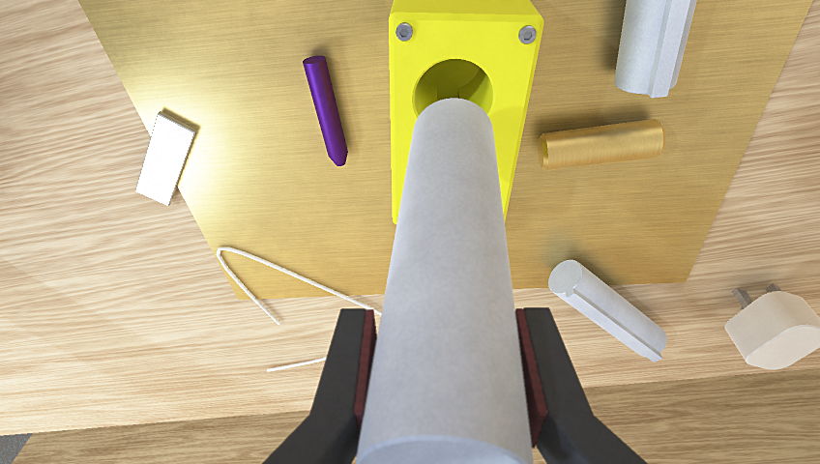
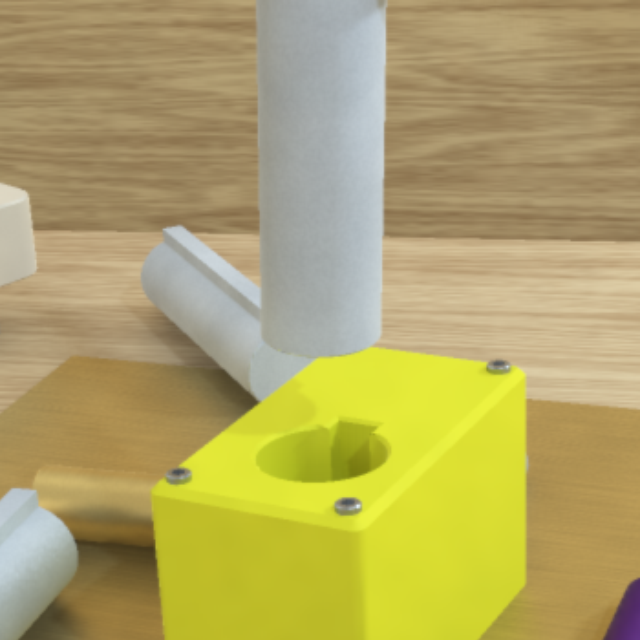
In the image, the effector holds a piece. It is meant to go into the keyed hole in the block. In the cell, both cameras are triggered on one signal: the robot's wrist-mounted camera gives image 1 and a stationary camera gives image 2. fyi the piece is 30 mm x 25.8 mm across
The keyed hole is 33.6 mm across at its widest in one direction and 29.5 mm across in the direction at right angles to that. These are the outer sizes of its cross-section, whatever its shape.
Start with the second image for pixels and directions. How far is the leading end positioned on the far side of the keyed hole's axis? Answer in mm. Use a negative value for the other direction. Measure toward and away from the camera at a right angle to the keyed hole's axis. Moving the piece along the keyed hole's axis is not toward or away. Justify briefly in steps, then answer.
The second image: leading end at (320, 335), keyed hole at (321, 452)
The first image: leading end at (452, 135), keyed hole at (453, 99)
Let g be the gap along the axis, d the offset away from the second image's camera, and s the offset to the right in the second image
s ≈ 1.2 mm
In the second image it looks 25.2 mm out along the axis: 0.91 g + 0.41 d = 25.2
In the first image it looks 11.0 mm out along the axis: 0.4 g + 0.87 d + 0.29 s = 11.0
Solving: g = 28.0 mm, d = -0.6 mm
Answer: -0.6
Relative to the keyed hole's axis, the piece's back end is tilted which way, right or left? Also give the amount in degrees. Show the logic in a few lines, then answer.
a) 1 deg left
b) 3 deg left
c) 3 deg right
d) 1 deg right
Leading end at (320, 335)
50 mm back along its center line: (321, 106)
If it were straight, that would be at (309, 106)
The difference has a component of 11.9 px right
At about 4.92 px/mm, that's 11.9 / 4.92 = 2.4 mm
Its back end leans asin(2.4 / 50) = 3° that way, so its leading end points left
Answer: c
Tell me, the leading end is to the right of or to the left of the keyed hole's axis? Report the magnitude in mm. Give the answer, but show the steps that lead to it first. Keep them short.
Leading end at (320, 335), keyed hole at (321, 452)
Gap along the axis ≈ 28.0 mm
Pushed straight in, it lands at (326, 453)
Its miss has a component of 5.6 px right
Scale that way ≈ 4.51 px/mm
Offset = 5.6 / 4.51 = 1.2 mm
Answer: right, 1.2 mm
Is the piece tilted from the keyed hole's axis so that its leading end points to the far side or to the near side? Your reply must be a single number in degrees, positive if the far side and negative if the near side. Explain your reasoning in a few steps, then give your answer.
Leading end at (320, 335)
50 mm back along its center line: (321, 106)
If it were straight, that would be at (309, 106)
The difference has a component of 1.2 px to the near side
At about 1.27 px/mm, that's 1.2 / 1.27 = 0.9 mm
Its back end leans asin(0.9 / 50) = 1° that way, so its leading end points to the far side
Answer: 1
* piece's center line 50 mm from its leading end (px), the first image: (450, 237)
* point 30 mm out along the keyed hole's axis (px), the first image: (457, 138)
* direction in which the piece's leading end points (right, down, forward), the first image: [0.09, -0.65, 0.75]
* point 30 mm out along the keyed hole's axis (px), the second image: (314, 325)
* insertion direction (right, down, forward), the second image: [0.08, 0.89, 0.45]
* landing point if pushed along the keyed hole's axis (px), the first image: (449, 99)
